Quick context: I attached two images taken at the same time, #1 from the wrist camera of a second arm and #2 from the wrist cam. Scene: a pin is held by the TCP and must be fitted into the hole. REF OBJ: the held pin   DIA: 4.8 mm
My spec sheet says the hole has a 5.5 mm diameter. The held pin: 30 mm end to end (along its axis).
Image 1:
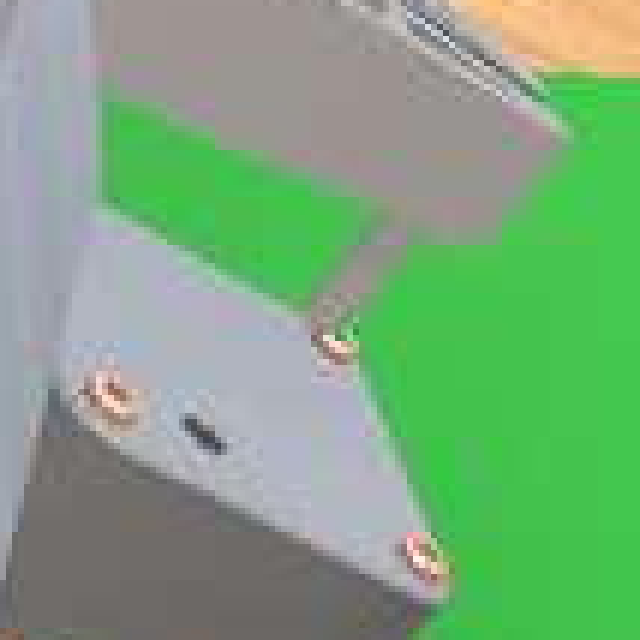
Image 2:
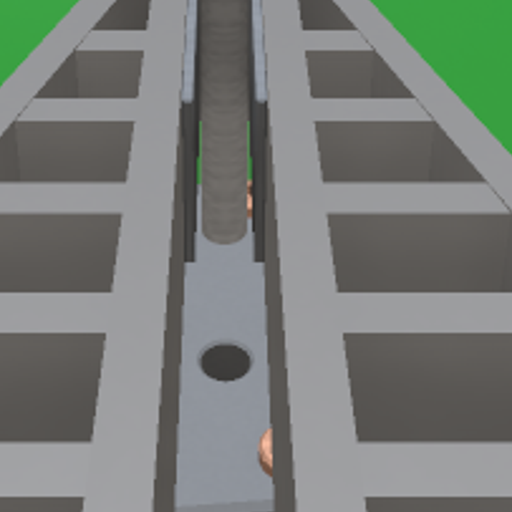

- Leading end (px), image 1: (316, 320)
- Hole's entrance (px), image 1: (205, 432)
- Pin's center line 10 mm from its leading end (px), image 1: (378, 247)
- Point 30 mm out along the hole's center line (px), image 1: (387, 213)
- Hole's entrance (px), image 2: (225, 359)
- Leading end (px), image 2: (224, 229)
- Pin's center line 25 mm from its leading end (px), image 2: (224, 18)
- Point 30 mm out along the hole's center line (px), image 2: (226, 129)
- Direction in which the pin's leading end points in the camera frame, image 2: [0.00, 0.90, 0.44]
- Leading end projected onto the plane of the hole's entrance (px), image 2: (224, 348)
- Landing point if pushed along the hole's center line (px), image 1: (218, 439)
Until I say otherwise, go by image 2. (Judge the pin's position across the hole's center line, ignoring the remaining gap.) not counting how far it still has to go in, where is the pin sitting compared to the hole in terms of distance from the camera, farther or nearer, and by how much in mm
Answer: farther, 1.6 mm
